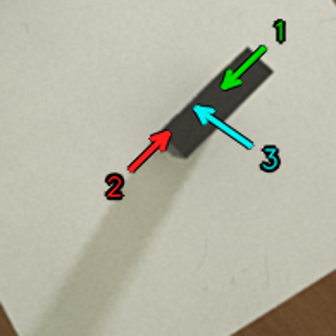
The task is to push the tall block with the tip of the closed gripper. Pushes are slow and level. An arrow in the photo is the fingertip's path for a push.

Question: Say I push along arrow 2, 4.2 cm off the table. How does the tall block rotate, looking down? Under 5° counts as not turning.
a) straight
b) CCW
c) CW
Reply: a
